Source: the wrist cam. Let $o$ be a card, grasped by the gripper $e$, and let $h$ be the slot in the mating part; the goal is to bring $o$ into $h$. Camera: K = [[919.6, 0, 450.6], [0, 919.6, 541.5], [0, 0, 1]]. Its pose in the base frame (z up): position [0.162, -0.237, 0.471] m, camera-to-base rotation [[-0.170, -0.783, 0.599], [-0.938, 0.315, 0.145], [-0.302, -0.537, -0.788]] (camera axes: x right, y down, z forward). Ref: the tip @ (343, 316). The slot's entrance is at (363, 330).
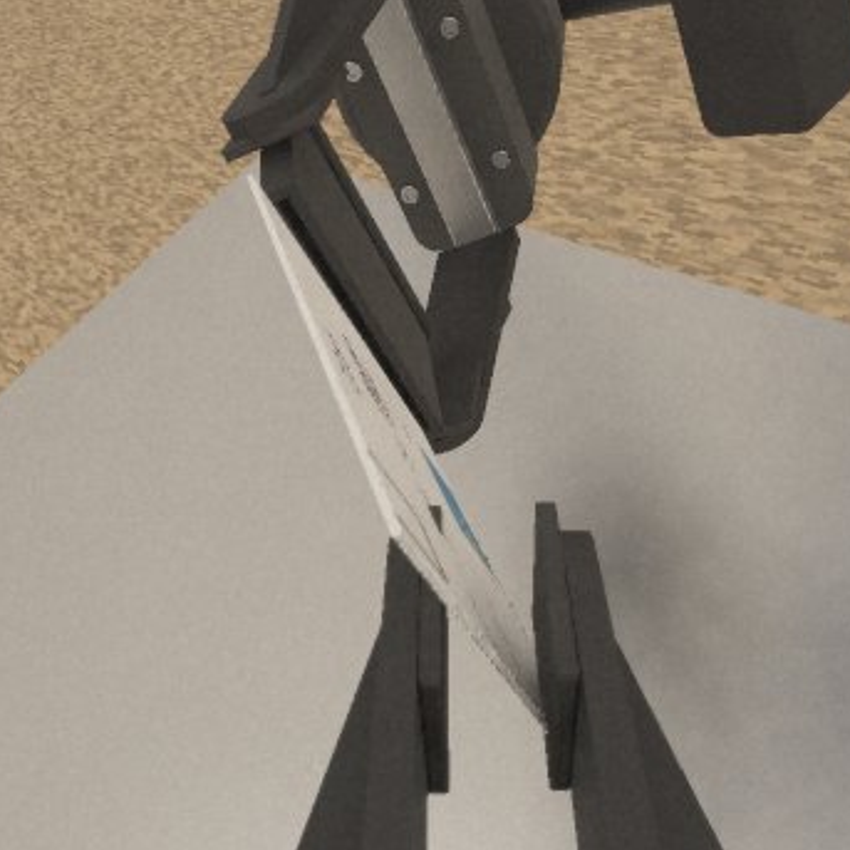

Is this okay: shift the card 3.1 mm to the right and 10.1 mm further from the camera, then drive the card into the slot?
Not yet. Swing the card's back end 9.7° to the left and 5.4° further from the camera, pivoting on its tip. Then make that move, and slide it straight in.
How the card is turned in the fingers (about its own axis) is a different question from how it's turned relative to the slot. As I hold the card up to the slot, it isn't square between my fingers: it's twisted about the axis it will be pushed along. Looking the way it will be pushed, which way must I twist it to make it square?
Clockwise
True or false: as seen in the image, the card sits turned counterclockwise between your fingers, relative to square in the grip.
True
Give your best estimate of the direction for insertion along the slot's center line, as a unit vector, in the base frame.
[0.99, 0.00, -0.12]
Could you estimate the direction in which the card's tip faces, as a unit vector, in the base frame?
[0.97, 0.19, -0.16]
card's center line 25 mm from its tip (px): (379, 391)
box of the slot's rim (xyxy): [278, 201, 430, 432]
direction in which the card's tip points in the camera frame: [-0.29, -0.62, 0.73]
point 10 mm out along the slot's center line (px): (366, 361)
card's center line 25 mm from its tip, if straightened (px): (352, 408)
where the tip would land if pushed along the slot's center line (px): (340, 281)
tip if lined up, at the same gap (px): (367, 365)
